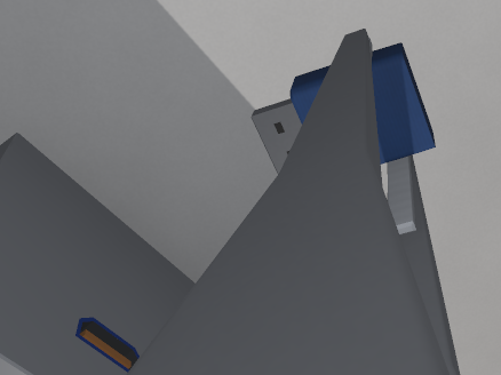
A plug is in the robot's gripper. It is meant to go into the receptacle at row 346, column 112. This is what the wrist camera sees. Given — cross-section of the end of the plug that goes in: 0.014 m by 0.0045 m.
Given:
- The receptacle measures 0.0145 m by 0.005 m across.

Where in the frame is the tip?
(267, 142)
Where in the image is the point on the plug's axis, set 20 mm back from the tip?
(364, 112)
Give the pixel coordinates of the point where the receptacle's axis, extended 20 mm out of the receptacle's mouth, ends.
(199, 281)
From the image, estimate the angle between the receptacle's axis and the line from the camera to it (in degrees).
57.8
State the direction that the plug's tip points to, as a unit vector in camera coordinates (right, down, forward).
[-0.94, 0.30, 0.18]
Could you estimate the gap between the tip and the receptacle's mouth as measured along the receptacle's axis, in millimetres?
42.4
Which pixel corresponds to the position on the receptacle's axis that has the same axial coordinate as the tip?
(299, 208)
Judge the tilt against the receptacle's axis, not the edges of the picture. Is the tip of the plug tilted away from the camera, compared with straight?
Yes
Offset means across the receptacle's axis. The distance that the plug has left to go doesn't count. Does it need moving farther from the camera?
No.
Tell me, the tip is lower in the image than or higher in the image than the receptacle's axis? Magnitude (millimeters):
13.2 mm higher
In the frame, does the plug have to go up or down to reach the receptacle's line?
It has to go down in the frame.
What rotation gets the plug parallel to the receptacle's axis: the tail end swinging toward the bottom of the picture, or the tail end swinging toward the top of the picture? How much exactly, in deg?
18.8 degrees up
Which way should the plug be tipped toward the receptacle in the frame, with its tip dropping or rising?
dropping
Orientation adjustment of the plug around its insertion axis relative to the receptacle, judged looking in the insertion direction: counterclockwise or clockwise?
counterclockwise
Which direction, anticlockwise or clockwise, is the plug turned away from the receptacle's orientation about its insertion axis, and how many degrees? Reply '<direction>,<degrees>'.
clockwise,7.5
